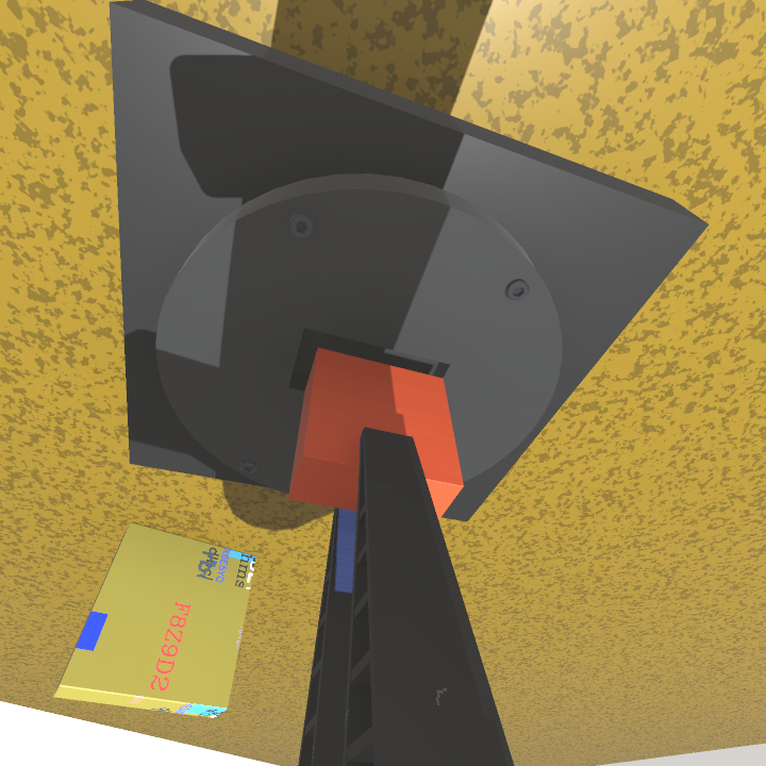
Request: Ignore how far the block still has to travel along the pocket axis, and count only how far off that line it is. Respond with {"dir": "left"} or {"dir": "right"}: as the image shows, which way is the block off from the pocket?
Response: {"dir": "right"}
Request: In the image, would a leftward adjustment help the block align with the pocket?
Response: Yes
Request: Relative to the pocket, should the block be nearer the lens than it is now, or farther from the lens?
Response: Nearer
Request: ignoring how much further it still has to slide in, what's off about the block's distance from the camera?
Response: it's too far
